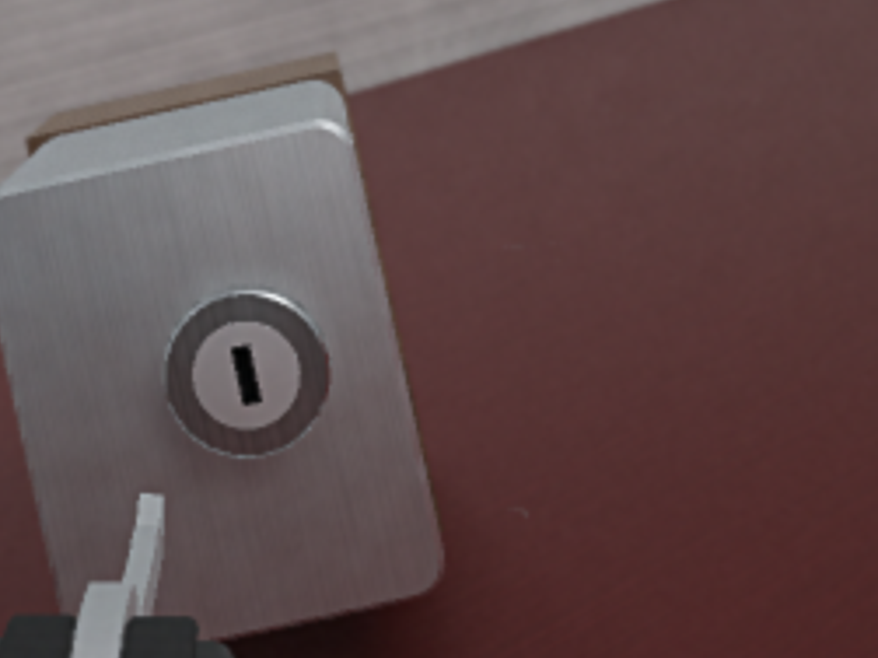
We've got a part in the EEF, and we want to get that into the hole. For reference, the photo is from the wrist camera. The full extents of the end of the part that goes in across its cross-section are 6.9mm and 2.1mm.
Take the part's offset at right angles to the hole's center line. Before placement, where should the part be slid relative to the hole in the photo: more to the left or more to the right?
It should be slid more to the right.
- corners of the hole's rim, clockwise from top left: [230, 347], [249, 343], [262, 402], [243, 406]
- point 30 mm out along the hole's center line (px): [236, 465]
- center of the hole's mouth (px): [246, 375]

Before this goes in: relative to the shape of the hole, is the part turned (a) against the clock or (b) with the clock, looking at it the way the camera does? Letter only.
b

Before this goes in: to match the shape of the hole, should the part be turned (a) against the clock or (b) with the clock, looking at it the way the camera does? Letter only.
a
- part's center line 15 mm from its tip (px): [138, 580]

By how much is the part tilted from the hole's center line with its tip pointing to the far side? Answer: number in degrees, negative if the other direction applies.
0
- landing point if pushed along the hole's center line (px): [182, 394]
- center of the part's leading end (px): [153, 512]

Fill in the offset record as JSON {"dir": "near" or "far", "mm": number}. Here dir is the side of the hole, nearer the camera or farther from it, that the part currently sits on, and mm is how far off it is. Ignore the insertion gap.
{"dir": "far", "mm": 4}
